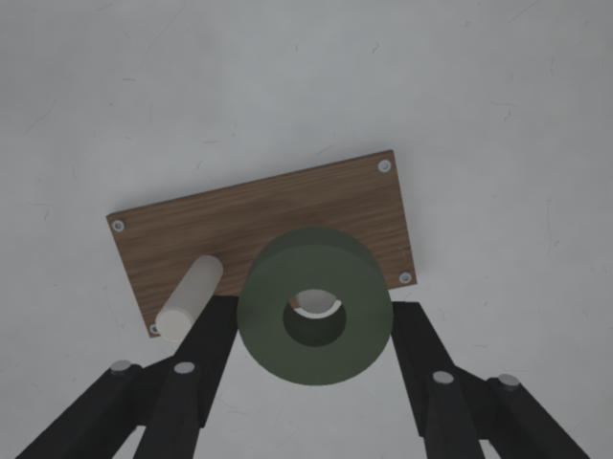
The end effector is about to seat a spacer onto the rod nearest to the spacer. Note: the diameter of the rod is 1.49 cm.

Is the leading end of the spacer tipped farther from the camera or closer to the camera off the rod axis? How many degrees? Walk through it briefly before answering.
If it were straight, the spacer would be seen about 24° from end-on
It's seen about 25° from end-on
Its tail end leans 25 - 24 = 1° farther from the camera, so its leading end points closer to the camera
Final answer: Closer, 1°
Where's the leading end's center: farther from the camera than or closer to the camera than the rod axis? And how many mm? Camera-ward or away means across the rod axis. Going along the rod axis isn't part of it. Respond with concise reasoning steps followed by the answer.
Leading end at (315, 292), rod at (316, 296)
Gap along the axis ≈ 2.5 mm
Pushed straight on, it lands at (315, 290)
Its miss has a component of 6.8 px closer to the camera
Scale that way ≈ 2.5 px/mm
Offset = 6.8 / 2.5 = 2.7 mm
Final answer: Closer, 2.7 mm
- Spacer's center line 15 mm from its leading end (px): (314, 311)
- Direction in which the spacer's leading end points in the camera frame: [0.03, -0.29, 0.96]
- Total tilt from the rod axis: 1°
